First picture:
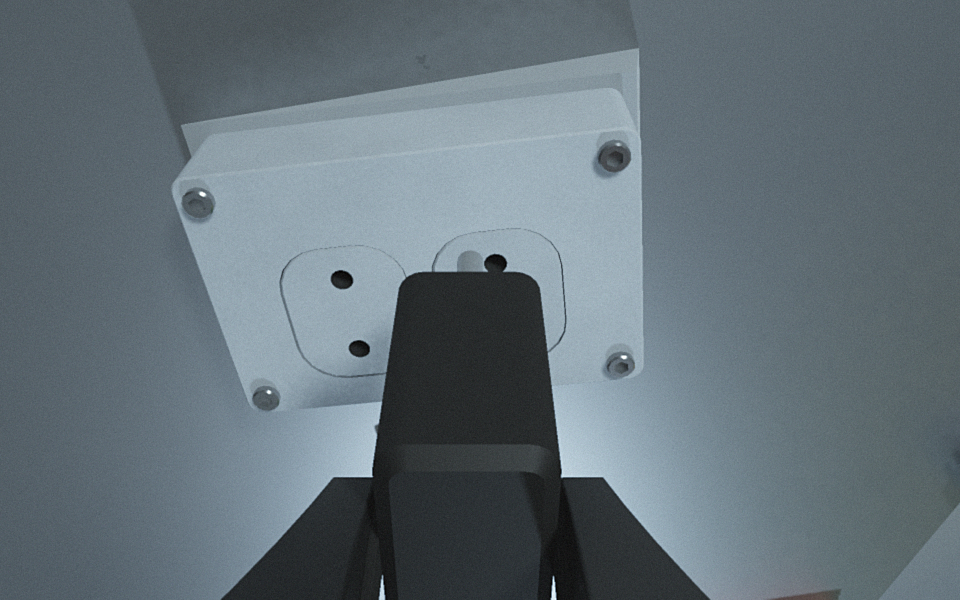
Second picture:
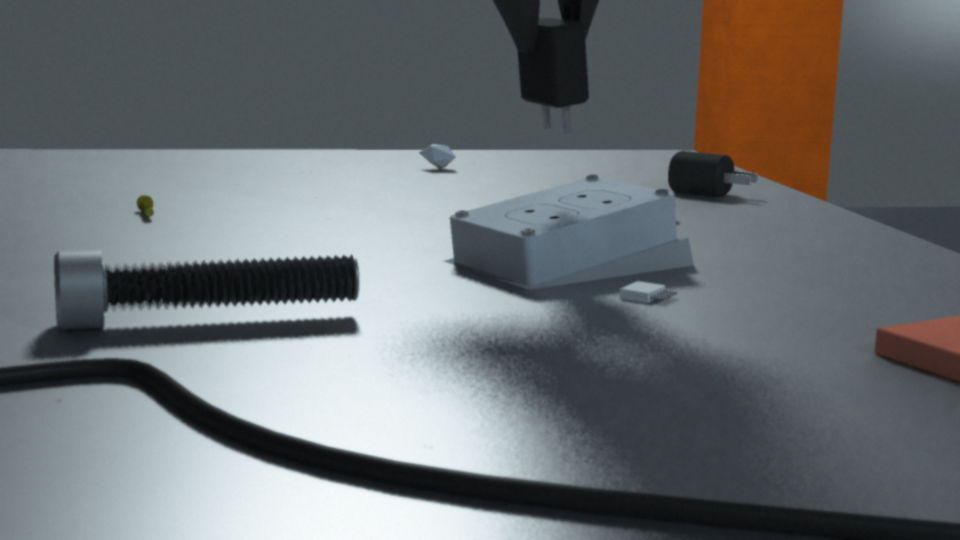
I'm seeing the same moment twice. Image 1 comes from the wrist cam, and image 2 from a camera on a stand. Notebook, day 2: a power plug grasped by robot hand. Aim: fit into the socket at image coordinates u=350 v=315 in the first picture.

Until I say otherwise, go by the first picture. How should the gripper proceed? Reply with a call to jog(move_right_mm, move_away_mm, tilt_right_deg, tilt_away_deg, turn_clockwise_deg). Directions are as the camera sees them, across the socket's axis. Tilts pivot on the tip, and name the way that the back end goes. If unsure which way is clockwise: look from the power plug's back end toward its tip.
jog(-23.0, 28.6, 0, 0, -7)

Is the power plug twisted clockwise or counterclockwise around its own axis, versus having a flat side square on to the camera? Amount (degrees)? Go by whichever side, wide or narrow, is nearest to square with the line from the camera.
Counterclockwise, 1 deg
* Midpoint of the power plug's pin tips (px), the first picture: (470, 306)
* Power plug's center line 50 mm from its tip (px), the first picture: (467, 536)
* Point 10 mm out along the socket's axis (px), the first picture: (344, 342)
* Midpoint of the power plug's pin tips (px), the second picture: (557, 131)
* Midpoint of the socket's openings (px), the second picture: (541, 214)
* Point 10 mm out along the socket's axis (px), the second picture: (540, 194)
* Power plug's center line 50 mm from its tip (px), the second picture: (549, 31)
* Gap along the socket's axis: 32.6 mm
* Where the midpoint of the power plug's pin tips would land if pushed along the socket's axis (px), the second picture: (561, 194)
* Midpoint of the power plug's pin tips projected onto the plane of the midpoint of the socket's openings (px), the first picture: (471, 218)
